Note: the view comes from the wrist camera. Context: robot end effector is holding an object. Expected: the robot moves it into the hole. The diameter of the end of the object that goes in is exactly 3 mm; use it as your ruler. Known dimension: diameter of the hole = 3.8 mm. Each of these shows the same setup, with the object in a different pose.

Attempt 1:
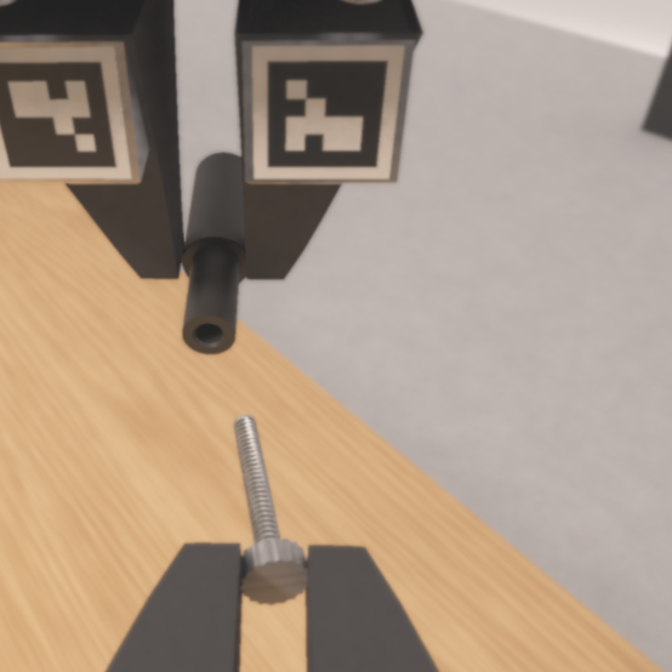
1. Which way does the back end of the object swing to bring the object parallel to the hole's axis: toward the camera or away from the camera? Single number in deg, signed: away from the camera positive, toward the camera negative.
+9
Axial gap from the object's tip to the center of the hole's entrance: 15.8 mm

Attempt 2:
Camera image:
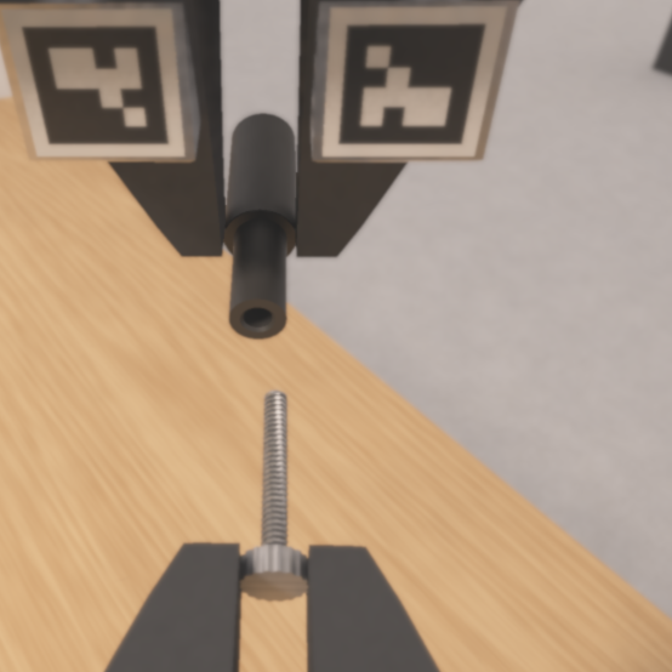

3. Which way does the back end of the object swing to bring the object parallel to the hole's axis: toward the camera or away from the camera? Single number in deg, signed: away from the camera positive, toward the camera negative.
0
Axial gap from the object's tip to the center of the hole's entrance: 11.3 mm

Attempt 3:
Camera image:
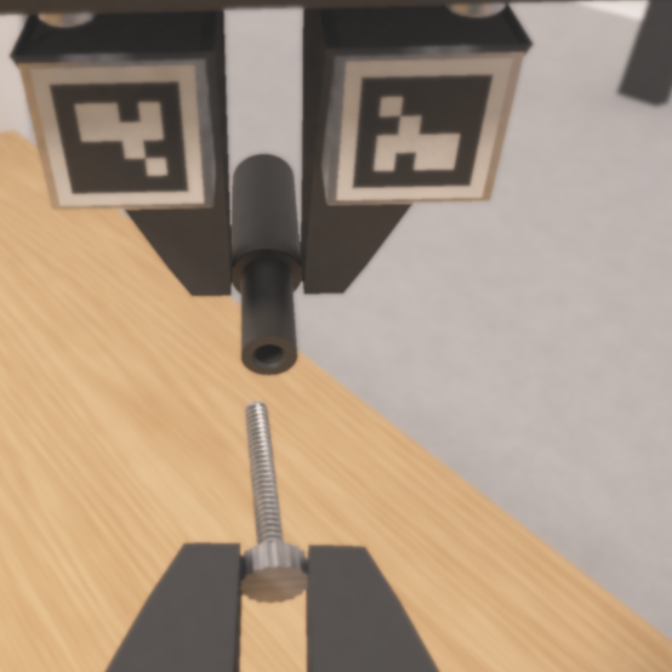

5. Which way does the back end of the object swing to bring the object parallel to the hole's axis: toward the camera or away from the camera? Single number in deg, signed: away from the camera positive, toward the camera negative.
+4
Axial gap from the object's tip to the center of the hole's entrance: 9.5 mm

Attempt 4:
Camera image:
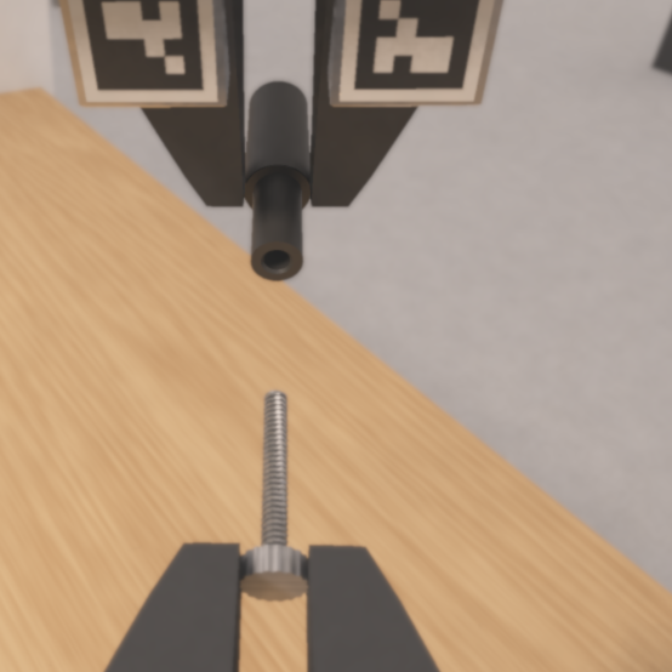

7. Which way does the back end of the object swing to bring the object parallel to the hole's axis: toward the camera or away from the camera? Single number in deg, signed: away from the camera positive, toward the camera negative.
0
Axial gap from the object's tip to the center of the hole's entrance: 24.6 mm

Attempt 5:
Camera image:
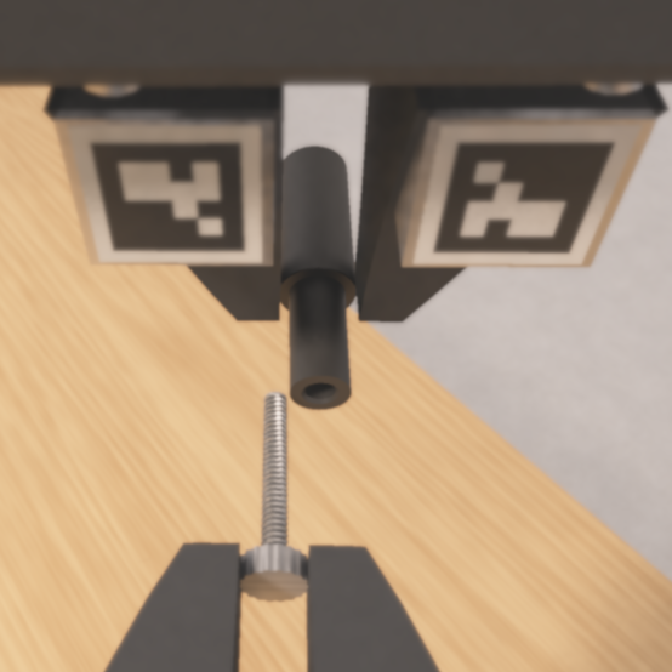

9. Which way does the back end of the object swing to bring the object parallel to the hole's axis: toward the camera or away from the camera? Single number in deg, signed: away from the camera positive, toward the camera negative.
+6
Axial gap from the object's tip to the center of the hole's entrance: 0.9 mm
